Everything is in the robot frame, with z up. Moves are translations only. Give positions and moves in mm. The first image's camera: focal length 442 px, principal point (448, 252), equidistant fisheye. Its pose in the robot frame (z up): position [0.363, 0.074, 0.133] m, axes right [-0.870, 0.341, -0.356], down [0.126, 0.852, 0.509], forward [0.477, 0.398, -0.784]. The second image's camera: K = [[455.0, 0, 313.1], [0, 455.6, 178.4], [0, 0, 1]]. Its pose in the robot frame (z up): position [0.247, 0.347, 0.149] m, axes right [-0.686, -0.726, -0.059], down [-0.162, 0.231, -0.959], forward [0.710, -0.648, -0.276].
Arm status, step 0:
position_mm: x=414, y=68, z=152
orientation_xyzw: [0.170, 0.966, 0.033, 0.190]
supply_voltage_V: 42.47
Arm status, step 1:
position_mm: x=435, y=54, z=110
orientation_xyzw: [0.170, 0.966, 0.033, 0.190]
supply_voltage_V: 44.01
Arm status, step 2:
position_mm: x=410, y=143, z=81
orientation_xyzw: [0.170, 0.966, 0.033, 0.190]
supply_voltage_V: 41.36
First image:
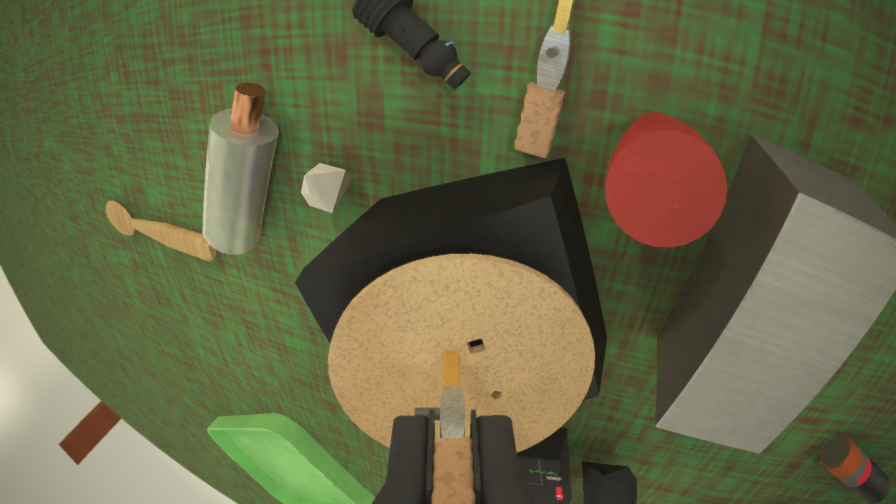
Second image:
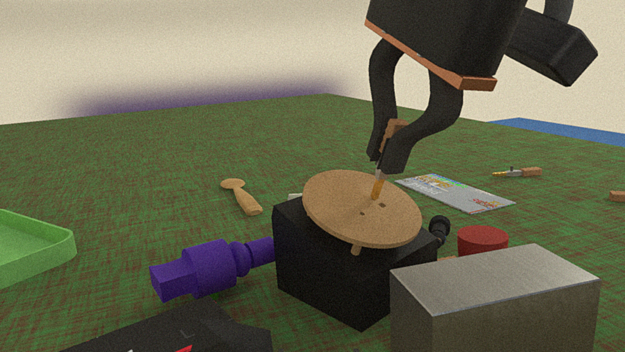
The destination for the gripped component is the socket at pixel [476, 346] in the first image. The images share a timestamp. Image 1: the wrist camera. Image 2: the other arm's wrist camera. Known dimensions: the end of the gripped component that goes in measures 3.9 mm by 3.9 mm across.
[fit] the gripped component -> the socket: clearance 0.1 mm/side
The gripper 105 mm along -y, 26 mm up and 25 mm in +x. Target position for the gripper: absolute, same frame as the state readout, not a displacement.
x=435, y=38, z=107

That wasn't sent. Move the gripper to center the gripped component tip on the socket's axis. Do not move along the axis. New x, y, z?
x=404, y=143, z=78
